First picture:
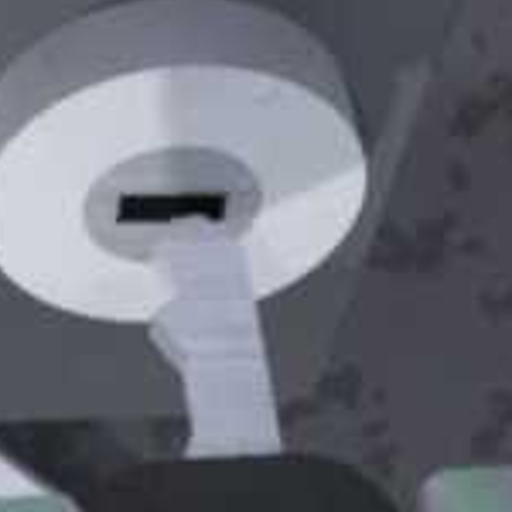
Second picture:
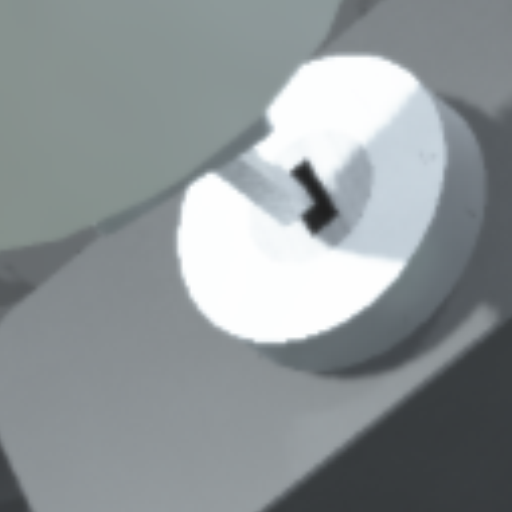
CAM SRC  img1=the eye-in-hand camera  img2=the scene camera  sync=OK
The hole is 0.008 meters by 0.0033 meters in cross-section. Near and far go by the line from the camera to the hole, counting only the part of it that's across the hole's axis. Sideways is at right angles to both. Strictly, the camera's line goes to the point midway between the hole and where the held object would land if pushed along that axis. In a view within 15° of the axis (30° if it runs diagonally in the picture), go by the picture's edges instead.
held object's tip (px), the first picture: (187, 229)
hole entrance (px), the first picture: (171, 208)
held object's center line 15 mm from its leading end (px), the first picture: (213, 400)
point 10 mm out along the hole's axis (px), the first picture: (187, 317)
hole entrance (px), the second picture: (309, 196)
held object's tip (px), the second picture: (298, 206)
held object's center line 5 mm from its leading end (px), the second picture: (267, 182)
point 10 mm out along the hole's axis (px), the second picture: (247, 149)
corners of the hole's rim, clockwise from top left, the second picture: (279, 179), (307, 156), (340, 214), (312, 238)
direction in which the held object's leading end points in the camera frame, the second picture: [0.64, 0.40, 0.66]
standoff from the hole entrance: 1 mm
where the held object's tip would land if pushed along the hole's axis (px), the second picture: (306, 211)
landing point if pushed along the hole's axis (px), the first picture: (185, 216)
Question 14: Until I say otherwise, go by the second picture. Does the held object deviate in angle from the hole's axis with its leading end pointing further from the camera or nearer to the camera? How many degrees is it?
0°
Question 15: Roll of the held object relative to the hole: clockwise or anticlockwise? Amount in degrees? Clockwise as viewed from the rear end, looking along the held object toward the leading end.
2° anticlockwise
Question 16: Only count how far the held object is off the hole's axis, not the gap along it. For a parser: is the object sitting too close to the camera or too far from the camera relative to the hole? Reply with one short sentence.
It is too close to the camera.
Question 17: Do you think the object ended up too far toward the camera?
Yes
